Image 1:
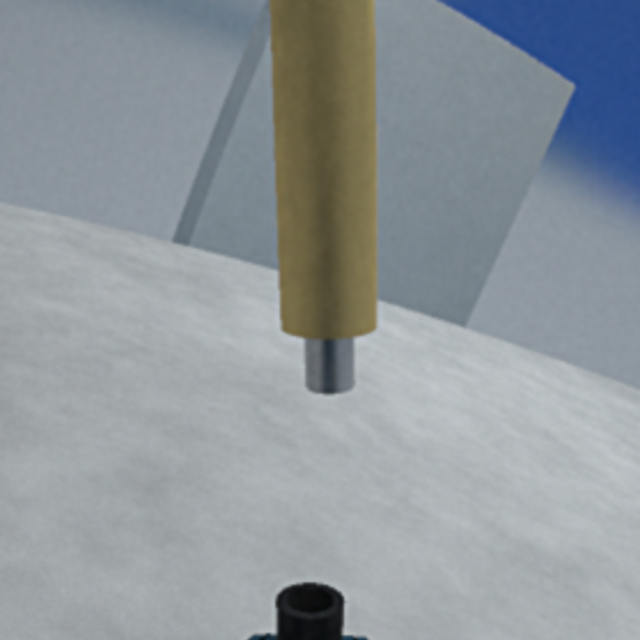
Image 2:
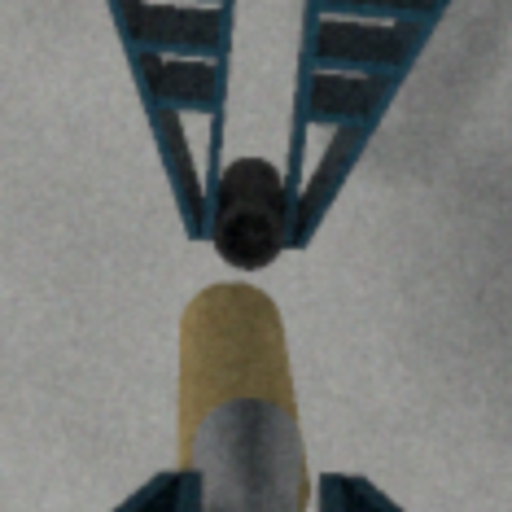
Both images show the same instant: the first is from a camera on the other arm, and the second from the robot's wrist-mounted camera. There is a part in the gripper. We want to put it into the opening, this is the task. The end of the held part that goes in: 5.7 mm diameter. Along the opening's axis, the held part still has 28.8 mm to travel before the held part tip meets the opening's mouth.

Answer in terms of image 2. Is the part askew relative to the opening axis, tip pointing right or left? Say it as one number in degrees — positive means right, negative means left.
-3

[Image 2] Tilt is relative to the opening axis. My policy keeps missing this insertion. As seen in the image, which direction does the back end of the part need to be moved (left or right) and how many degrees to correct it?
Left, 3 degrees

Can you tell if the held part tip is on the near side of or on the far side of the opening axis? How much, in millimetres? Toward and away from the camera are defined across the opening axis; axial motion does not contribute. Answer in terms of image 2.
Near side, 0.4 mm

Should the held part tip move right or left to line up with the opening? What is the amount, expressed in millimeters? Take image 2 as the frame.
Right, 1.7 mm

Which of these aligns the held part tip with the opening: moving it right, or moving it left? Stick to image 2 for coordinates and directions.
Right

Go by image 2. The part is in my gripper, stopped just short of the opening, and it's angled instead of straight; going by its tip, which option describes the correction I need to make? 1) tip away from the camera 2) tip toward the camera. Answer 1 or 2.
2
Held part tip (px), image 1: (330, 386)
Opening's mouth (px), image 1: (310, 600)
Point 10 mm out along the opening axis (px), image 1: (311, 531)
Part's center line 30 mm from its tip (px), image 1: (325, 121)
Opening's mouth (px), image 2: (248, 236)
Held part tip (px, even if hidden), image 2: (229, 309)
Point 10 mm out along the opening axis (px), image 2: (247, 261)
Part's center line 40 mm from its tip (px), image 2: (240, 455)
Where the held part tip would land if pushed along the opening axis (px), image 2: (235, 232)
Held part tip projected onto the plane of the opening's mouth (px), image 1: (323, 601)

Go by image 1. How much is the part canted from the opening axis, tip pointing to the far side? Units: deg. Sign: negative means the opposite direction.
2

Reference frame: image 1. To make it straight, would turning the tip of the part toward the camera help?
Yes
